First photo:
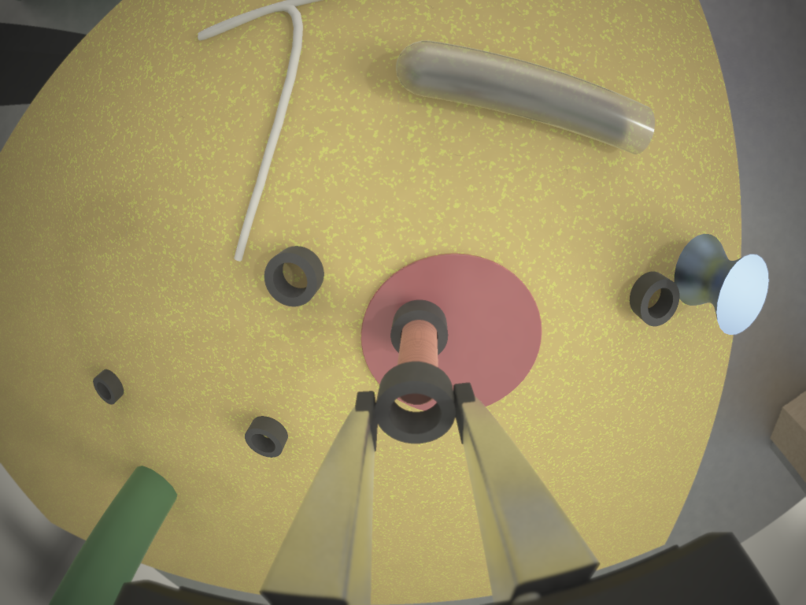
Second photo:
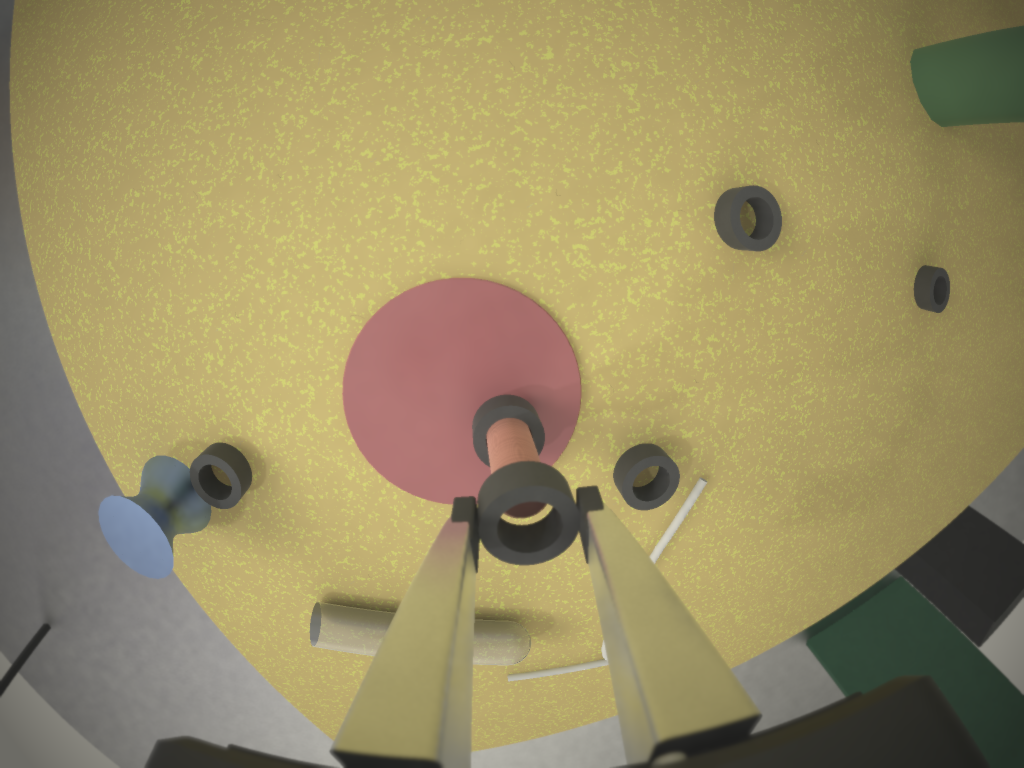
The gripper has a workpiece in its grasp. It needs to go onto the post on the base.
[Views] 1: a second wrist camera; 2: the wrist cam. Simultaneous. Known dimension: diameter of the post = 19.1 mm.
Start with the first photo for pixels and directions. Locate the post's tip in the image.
(416, 389)
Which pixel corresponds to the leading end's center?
(415, 392)
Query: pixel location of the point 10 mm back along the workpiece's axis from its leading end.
(415, 407)
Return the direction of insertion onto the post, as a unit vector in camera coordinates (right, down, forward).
[0.06, -0.39, 0.92]
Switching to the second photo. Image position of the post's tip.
(523, 497)
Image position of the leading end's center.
(524, 500)
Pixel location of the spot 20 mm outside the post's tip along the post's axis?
(531, 532)
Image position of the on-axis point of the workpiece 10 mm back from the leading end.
(528, 518)
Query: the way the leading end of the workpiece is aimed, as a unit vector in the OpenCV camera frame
[-0.10, -0.34, 0.93]
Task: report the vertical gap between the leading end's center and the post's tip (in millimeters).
2.1 mm
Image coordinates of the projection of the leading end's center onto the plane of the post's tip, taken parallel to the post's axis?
(523, 497)
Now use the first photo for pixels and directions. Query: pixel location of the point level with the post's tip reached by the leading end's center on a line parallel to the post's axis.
(416, 389)
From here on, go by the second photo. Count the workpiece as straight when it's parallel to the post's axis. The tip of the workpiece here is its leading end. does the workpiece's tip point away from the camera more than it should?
no
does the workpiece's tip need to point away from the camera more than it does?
yes
